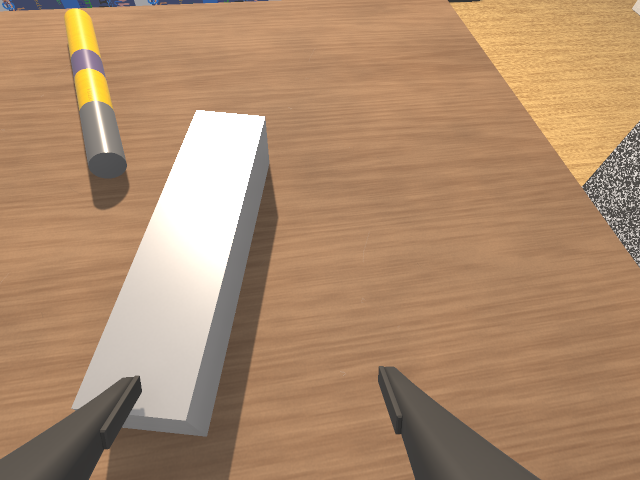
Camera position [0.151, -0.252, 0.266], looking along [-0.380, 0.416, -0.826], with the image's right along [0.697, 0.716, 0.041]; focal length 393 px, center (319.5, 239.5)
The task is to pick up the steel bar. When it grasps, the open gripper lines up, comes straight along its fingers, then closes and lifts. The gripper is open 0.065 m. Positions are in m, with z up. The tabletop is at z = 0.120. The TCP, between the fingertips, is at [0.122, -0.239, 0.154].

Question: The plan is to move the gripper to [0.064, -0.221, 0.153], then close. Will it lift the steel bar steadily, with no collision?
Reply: No

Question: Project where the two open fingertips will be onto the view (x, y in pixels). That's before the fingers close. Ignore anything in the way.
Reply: [104, 222] and [291, 219]
